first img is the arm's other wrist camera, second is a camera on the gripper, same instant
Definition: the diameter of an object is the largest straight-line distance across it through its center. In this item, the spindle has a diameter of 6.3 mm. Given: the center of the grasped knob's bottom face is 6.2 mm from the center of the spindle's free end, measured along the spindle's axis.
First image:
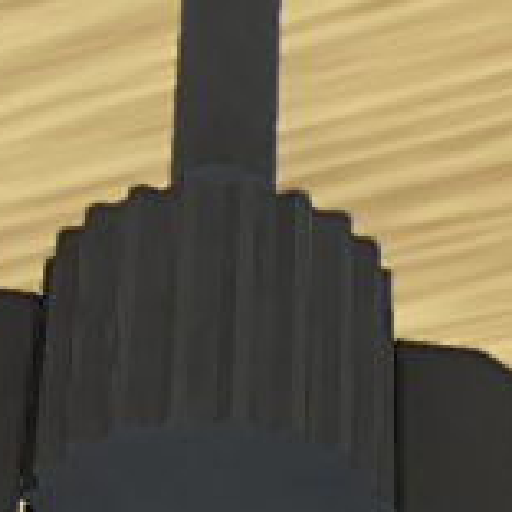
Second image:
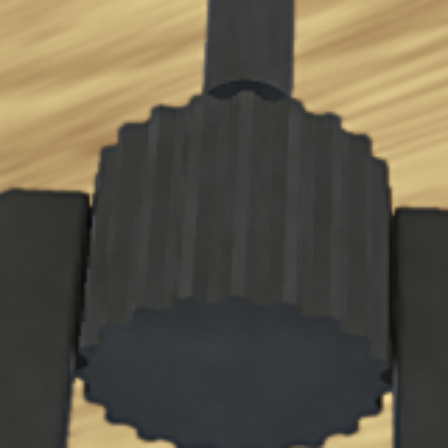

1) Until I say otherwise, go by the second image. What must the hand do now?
It's lined up and straight, so push it straight on.
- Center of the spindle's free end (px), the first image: (221, 198)
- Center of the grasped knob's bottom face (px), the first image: (217, 284)
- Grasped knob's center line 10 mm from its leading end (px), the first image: (211, 435)
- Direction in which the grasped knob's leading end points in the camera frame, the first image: [0.03, -0.78, 0.63]
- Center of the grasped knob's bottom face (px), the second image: (243, 183)
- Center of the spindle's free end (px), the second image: (246, 108)
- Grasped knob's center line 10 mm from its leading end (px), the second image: (236, 311)
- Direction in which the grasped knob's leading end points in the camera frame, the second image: [0.03, -0.78, 0.62]
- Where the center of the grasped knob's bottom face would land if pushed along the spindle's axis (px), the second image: (246, 109)
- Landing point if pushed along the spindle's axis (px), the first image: (221, 198)
